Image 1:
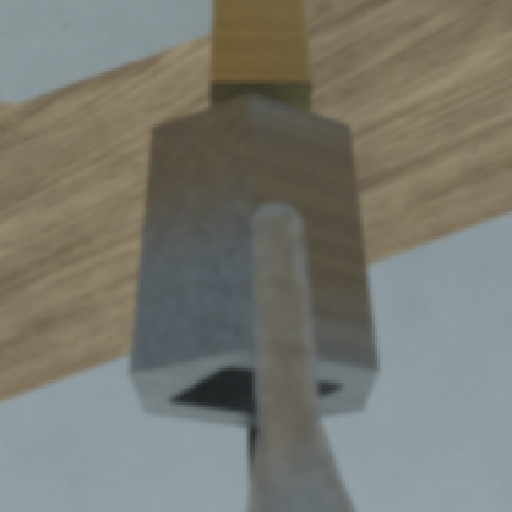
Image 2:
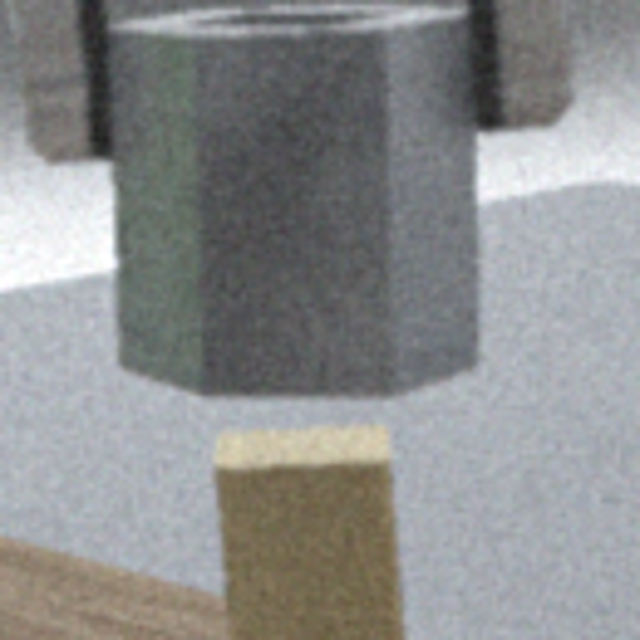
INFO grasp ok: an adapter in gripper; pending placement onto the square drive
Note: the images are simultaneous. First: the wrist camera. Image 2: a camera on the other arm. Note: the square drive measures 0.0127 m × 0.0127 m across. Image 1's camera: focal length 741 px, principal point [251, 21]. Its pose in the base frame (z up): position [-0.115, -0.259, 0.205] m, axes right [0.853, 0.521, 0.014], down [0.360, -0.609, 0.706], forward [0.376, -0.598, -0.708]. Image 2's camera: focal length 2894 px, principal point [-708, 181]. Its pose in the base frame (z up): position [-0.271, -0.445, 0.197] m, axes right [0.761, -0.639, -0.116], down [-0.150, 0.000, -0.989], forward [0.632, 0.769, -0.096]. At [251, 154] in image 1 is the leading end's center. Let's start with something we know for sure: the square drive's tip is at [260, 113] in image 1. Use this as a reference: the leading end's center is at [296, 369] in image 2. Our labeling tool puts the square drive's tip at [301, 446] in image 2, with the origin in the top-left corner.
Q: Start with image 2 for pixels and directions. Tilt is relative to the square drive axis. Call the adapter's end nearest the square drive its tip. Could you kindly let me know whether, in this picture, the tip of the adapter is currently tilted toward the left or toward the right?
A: The tip is tilted toward the left.

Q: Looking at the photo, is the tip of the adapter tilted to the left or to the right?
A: To the left.

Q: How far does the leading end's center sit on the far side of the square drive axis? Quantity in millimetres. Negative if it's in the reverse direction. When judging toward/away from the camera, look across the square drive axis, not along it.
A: -1

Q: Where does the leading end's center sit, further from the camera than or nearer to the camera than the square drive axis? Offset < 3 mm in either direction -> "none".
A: none

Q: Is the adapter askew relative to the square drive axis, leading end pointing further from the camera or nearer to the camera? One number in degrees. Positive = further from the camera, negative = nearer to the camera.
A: 0

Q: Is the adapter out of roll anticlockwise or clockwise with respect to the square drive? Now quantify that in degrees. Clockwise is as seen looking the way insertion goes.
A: clockwise, 29 degrees

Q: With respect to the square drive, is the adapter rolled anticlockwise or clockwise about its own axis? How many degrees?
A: clockwise, 29 degrees
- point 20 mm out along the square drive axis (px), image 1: [264, 258]
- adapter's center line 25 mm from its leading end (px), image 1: [253, 371]
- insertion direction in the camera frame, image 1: [-0.01, -0.71, 0.71]
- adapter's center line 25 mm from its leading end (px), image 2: [287, 46]
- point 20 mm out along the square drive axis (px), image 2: [280, 192]
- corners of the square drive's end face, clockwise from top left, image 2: [218, 432], [387, 425], [391, 460], [213, 467]
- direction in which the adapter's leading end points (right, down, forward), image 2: [0.07, 0.99, 0.12]
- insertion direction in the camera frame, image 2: [0.12, 0.99, 0.10]
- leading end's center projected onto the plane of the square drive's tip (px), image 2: [303, 449]
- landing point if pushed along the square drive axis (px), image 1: [250, 113]

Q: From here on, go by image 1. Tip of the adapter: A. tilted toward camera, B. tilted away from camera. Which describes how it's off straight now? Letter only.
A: A

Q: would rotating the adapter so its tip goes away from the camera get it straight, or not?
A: yes
